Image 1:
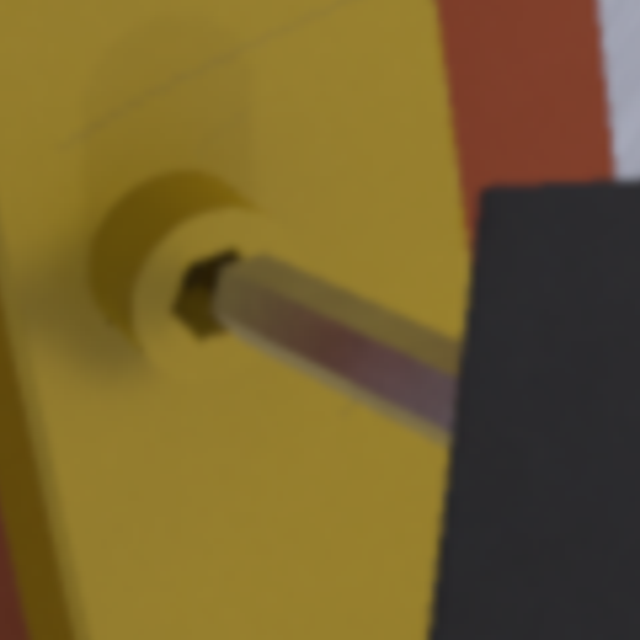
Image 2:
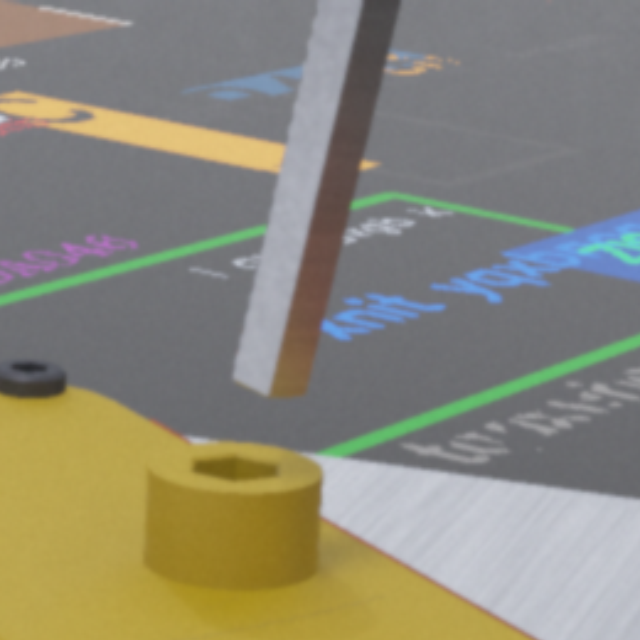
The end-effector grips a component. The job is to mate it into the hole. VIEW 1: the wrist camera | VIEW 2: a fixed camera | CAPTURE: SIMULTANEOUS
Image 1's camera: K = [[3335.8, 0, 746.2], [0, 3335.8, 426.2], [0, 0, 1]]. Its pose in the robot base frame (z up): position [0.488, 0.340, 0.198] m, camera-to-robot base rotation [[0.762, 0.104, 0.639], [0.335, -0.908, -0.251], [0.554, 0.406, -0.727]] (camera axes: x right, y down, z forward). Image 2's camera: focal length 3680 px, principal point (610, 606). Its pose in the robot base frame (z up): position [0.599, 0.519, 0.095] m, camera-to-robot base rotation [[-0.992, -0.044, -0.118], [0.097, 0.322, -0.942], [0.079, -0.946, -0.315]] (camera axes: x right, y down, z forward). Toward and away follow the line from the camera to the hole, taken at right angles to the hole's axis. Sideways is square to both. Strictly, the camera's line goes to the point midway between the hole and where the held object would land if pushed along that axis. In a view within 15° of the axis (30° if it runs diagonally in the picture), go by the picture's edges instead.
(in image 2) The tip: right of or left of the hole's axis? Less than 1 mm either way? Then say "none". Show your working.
Tip at (269, 381), hole at (235, 467)
Gap along the axis ≈ 6.6 mm
Pushed straight in, it lands at (264, 479)
Its miss has a component of 29.2 px right
Scale that way ≈ 15.24 px/mm
Offset = 29.2 / 15.24 = 1.9 mm
So: right
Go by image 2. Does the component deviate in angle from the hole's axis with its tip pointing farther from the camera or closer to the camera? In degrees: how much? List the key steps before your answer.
If it were straight, the component would be seen about 75° from end-on
It's seen about 64° from end-on
Its rear end leans 75 - 64 = 11° closer to the camera, so its tip points farther from the camera
So: 11 degrees farther
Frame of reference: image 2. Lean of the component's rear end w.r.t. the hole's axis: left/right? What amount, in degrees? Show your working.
Tip at (269, 381)
20 mm back along its center line: (336, 101)
If it were straight, that would be at (285, 77)
The difference has a component of 51.5 px right
At about 15.94 px/mm, that's 51.5 / 15.94 = 3.2 mm
Its rear end leans asin(3.2 / 20) = 9° that way, so its tip points left
So: 9 degrees right
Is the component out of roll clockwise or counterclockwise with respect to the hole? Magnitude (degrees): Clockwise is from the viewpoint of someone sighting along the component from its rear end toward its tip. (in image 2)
1 degree clockwise
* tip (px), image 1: (251, 295)
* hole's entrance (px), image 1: (218, 295)
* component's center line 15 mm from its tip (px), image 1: (344, 341)
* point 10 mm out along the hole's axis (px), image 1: (291, 358)
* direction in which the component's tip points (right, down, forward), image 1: [-0.48, -0.21, 0.85]
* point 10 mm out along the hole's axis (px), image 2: (242, 320)
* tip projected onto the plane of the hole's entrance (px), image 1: (203, 255)
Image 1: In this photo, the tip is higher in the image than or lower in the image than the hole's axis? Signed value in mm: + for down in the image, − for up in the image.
-1.3
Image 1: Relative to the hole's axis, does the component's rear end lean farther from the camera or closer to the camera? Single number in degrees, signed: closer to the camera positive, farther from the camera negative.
13
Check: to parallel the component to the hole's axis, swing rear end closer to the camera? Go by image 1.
no
